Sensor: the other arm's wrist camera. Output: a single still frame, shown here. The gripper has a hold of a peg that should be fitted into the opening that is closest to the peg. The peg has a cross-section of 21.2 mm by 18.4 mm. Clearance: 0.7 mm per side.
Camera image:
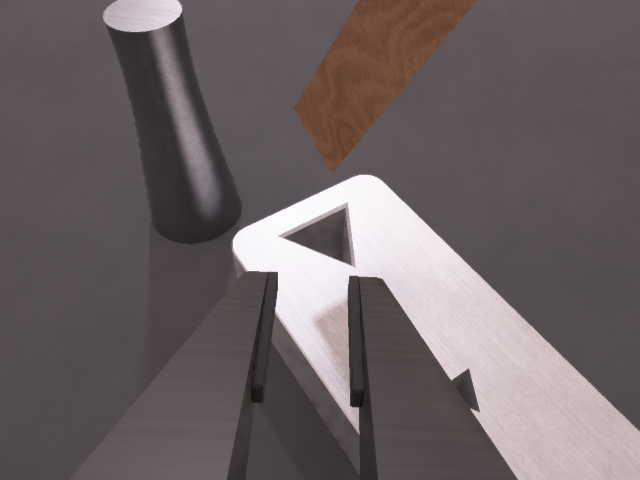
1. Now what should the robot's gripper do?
Swing the peg's tail end 25° left and 11° away from the camera, pivoting on its tip. Twist it 29° counterclockwise, as seen from its tail end. Shift the peg 0.83 cm toward the camera. Then push it straight in.
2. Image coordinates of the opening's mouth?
(326, 234)
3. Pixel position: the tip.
(329, 137)
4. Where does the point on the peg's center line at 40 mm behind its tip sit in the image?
(411, 27)
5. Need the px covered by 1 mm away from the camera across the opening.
2.5
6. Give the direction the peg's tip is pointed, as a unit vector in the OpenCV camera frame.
[-0.42, 0.40, 0.81]
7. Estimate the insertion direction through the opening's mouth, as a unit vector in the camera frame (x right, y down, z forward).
[-0.01, 0.62, 0.79]
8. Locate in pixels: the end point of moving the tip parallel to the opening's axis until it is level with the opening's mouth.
(327, 214)
